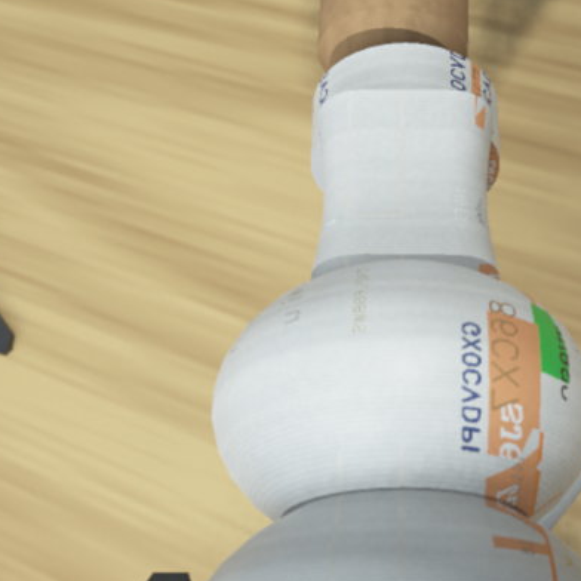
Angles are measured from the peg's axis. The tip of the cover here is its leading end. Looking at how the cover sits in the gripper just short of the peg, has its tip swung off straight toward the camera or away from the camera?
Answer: Its tip has swung 7° away from the camera.
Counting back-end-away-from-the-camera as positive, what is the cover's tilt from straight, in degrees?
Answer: -7 degrees
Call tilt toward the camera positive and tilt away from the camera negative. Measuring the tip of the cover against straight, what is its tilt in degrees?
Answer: -7°
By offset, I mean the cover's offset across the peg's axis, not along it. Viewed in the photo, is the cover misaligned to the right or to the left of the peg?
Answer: Right
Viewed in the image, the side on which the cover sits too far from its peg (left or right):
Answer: Right
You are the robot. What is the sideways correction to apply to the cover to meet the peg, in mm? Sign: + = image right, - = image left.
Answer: -2.4 mm
